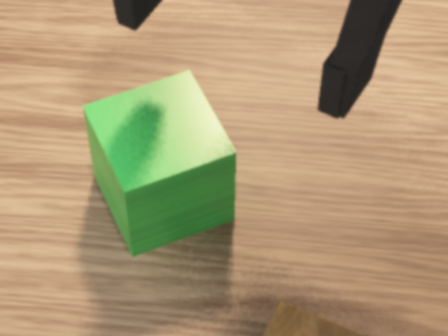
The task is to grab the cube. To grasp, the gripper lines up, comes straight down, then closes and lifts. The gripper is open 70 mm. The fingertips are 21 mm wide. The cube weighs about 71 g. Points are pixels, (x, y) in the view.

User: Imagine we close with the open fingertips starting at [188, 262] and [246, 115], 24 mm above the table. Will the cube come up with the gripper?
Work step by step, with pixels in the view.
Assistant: Way in: clear.
The fingers overlap it by 19 mm from their tips.
They only catch its edge, so the first finger pushes it aside.
Answer: No
